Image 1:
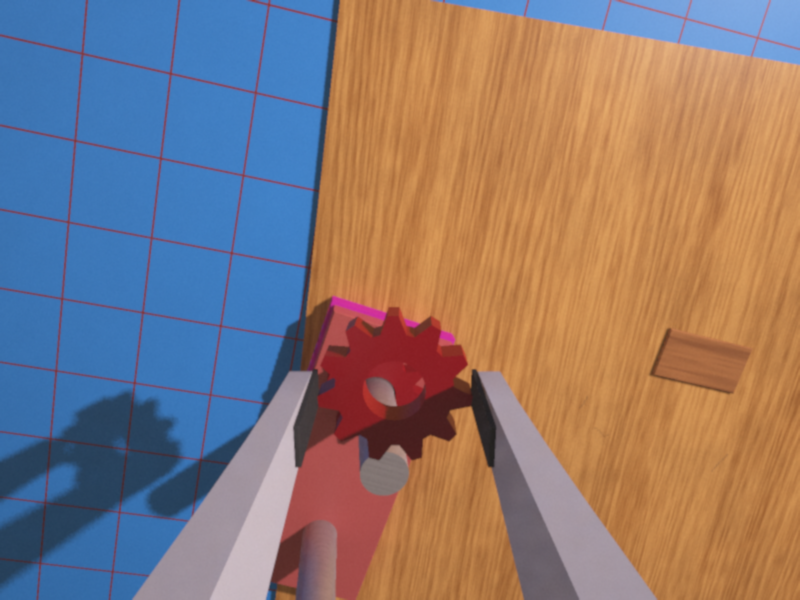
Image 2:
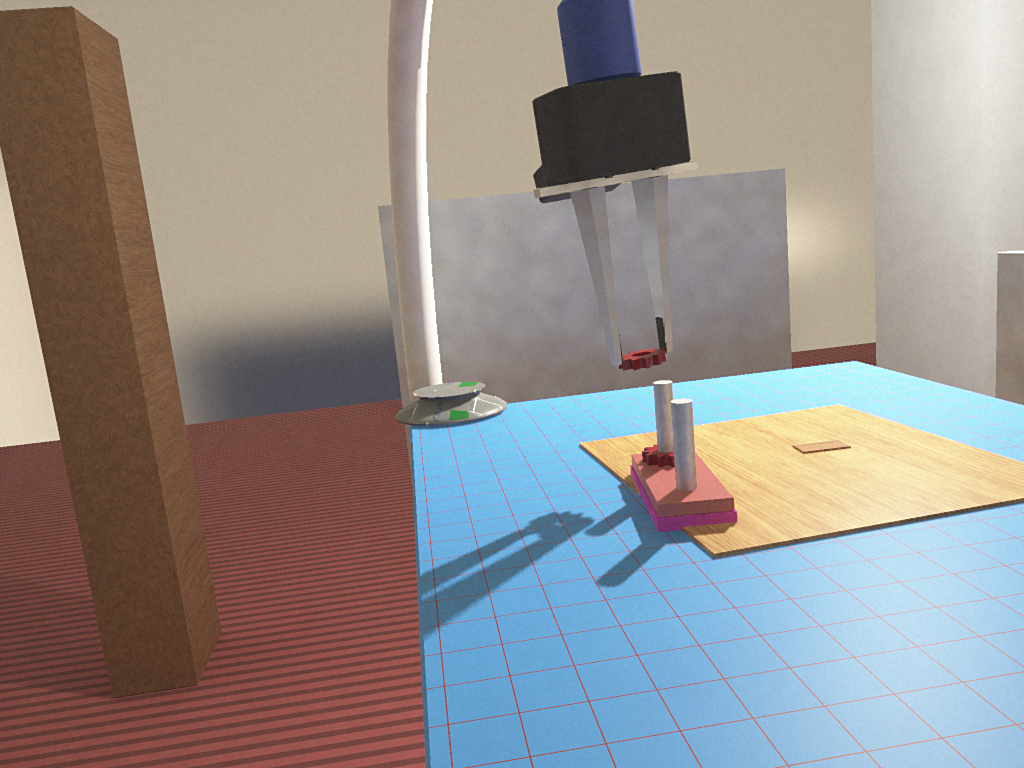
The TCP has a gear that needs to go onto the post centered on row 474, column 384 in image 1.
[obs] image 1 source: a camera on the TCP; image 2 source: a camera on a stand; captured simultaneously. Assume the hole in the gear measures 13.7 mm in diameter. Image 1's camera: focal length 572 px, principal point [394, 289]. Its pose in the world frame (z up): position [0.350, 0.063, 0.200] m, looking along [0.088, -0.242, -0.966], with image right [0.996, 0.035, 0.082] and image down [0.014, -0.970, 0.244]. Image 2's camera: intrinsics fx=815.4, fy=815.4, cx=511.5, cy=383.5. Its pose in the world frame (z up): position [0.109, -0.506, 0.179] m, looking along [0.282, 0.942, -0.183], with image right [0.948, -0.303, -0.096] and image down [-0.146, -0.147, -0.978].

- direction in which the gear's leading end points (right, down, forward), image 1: [0.03, -0.23, 0.97]

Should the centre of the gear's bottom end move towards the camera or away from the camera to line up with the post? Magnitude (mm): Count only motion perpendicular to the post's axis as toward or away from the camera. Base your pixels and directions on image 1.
away, 29.3 mm
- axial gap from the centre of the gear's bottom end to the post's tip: 8.5 mm
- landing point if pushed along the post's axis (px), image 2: [643, 375]
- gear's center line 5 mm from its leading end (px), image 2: [641, 357]
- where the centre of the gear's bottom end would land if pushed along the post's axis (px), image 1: [392, 364]
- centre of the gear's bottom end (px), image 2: [643, 364]
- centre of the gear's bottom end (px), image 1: [395, 378]
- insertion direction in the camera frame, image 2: [0.10, 0.98, 0.18]

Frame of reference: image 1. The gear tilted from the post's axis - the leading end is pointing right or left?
right
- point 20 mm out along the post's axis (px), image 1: [390, 524]
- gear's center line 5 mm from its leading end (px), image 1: [394, 387]
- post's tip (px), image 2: [662, 382]
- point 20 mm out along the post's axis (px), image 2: [660, 353]

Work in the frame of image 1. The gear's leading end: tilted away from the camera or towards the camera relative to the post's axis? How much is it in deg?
away, 2.0°

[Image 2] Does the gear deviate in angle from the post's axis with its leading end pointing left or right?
right

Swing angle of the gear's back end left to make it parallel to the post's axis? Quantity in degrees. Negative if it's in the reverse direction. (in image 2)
-6.2

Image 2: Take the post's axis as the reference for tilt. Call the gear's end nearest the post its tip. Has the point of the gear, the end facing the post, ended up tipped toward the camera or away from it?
Away from it

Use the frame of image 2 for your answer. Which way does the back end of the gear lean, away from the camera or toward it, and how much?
Toward the camera, 2.1 degrees.
